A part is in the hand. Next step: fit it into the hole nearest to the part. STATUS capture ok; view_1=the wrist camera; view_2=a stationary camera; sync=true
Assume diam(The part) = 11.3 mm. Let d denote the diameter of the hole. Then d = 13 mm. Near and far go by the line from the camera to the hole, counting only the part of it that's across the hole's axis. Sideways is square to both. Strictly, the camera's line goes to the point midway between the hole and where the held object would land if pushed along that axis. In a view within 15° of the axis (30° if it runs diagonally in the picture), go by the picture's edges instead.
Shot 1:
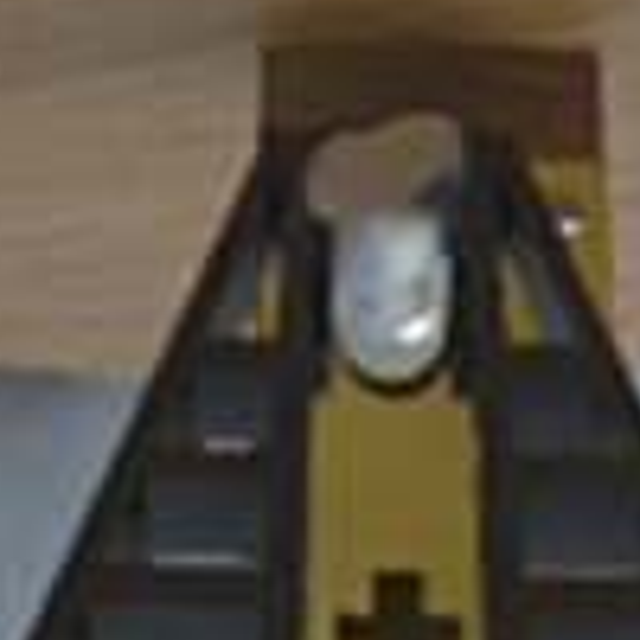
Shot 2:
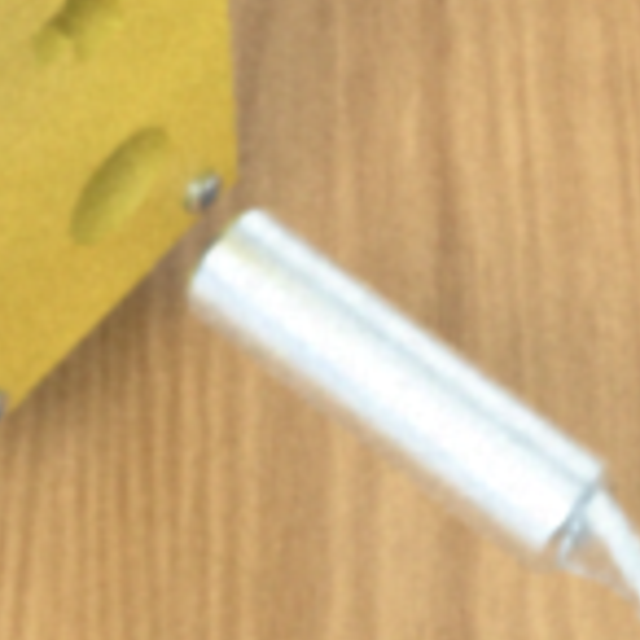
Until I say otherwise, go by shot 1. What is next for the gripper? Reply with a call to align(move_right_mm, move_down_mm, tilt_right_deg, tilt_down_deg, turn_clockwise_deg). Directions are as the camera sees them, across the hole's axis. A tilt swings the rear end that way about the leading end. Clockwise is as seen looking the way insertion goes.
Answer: align(0.7, 0.3, 0, 0, 0)
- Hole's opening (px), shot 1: [395, 337]
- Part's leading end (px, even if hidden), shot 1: [389, 323]
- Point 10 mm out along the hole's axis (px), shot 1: [395, 328]
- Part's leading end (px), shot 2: [220, 254]
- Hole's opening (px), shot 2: [119, 186]
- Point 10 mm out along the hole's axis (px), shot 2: [203, 249]
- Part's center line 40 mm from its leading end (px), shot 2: [582, 526]
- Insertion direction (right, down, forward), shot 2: [-0.78, -0.53, 0.32]
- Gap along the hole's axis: 11.4 mm
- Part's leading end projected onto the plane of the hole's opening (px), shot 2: [124, 182]
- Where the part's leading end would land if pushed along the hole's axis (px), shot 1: [389, 334]
